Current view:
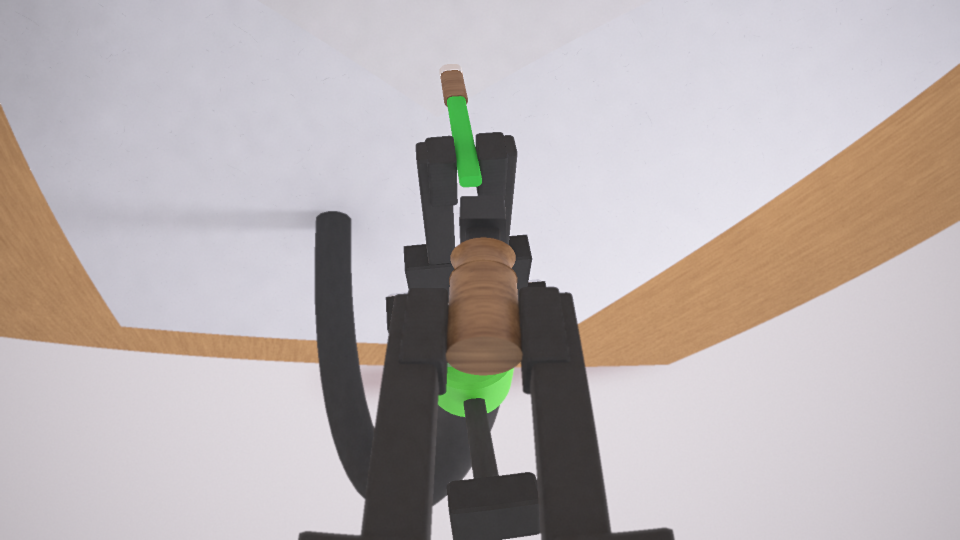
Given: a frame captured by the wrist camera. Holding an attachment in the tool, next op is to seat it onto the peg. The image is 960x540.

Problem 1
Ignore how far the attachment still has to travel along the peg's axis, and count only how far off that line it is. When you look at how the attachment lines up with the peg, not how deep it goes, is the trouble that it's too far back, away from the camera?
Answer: Yes
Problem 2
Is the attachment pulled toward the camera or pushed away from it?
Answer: pushed
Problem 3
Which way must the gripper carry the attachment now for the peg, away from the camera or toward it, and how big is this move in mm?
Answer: Toward the camera, 2.9 mm.
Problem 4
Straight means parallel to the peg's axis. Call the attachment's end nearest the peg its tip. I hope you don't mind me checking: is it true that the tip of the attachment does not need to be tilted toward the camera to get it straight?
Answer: No
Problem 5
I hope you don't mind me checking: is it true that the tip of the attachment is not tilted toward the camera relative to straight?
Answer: Yes
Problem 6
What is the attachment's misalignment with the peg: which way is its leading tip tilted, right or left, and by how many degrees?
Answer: Right, 6 degrees
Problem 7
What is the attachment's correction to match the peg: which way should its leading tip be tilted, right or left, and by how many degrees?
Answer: Left, 6 degrees
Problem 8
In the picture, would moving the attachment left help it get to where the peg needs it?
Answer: Yes
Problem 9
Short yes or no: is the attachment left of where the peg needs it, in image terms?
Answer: No
